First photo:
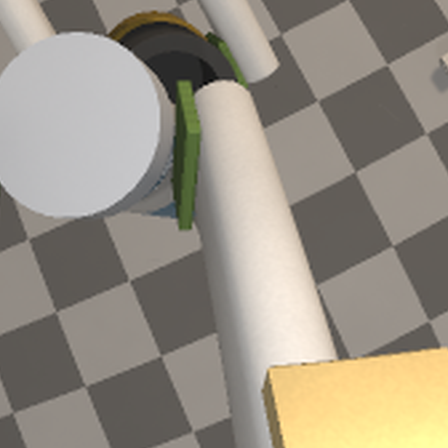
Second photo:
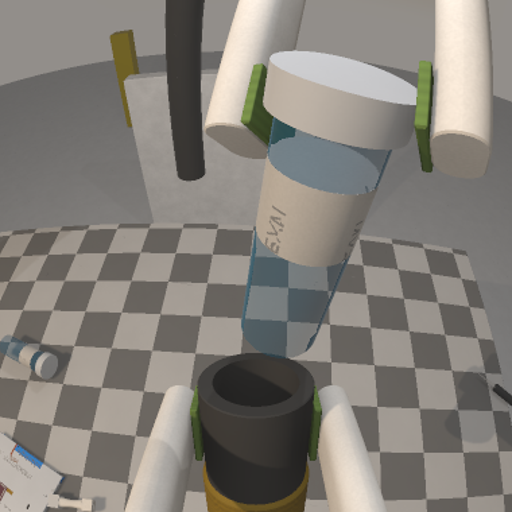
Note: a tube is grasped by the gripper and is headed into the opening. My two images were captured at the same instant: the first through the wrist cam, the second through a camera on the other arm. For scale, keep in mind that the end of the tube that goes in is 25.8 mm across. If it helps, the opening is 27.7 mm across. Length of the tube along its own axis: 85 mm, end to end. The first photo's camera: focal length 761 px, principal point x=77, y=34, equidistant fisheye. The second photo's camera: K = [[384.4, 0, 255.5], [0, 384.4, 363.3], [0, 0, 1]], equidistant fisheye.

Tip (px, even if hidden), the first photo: x=181, y=171
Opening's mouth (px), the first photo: x=174, y=100
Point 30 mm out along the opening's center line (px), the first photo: x=188, y=123
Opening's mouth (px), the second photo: x=255, y=380
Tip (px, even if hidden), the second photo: x=278, y=327
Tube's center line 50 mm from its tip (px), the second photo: x=312, y=206
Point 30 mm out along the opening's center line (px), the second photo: x=255, y=290
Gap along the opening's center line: 11.3 mm
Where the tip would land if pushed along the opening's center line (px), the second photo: x=277, y=356
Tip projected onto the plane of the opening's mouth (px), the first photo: x=176, y=160
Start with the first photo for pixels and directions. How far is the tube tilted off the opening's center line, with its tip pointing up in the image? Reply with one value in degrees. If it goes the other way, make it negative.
-21
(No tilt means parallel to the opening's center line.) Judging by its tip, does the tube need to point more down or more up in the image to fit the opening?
up
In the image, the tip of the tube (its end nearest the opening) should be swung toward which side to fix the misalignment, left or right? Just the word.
left
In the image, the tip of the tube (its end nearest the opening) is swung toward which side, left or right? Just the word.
right
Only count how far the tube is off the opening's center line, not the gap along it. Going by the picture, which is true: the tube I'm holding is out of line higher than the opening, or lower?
lower
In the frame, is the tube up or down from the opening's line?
It's down from the line in the frame.
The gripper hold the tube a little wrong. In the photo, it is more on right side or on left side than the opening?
Right side
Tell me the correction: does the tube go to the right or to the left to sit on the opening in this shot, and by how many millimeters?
To the left, 0.9 millimeters
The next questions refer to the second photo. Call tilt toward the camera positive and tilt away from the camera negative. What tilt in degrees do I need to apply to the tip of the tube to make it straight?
+28°
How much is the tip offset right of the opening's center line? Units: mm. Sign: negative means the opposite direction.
7.2
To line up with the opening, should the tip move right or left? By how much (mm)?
Left, 7.2 mm
